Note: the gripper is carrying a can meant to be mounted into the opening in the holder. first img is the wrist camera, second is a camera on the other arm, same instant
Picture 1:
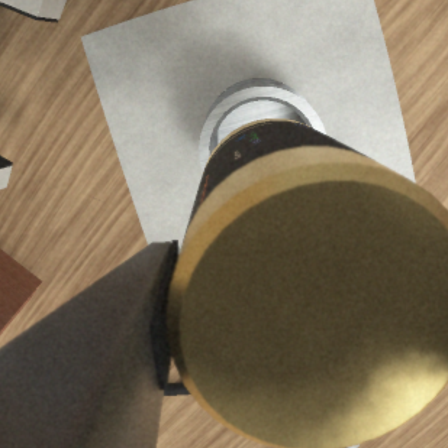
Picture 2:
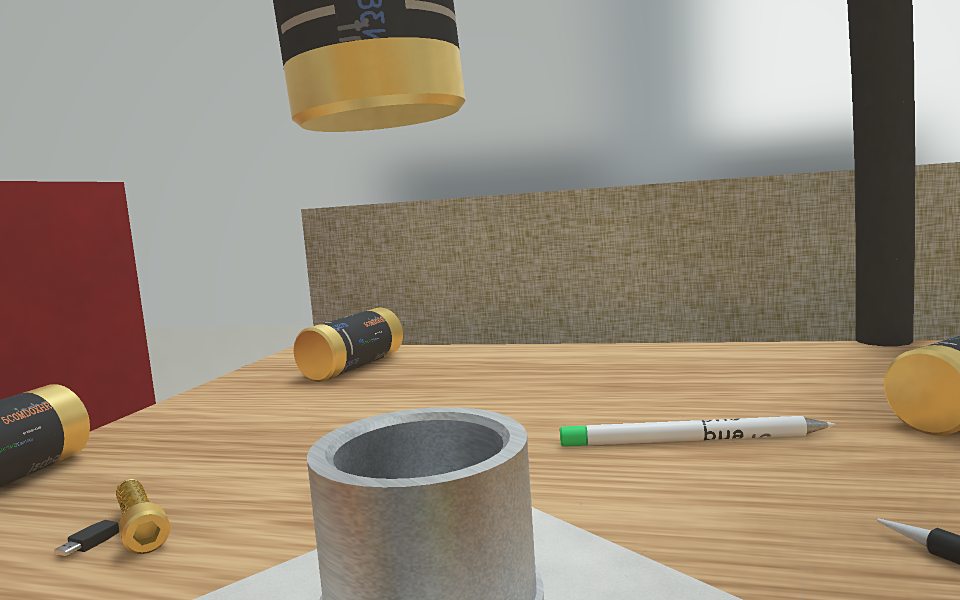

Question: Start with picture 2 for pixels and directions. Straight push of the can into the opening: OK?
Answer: No. Swing the can's rear end 3 degrees to the right, pivoting on its leading end. Move the can 2.5 mm to the right. Then guide it straight in.
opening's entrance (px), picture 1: (263, 150)
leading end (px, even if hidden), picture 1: (274, 190)
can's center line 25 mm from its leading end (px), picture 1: (281, 208)
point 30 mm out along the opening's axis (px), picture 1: (266, 162)
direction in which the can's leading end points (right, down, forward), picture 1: [0.01, -0.26, 0.97]
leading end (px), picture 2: (381, 118)
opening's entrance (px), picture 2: (418, 441)
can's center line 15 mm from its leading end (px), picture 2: (372, 60)
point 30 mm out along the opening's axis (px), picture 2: (409, 337)
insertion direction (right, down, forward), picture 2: [0.07, 0.99, 0.15]
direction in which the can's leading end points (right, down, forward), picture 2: [0.12, 0.98, 0.14]
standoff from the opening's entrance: 89.3 mm
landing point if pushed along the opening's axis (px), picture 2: (409, 442)
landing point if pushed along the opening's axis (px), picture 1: (264, 145)
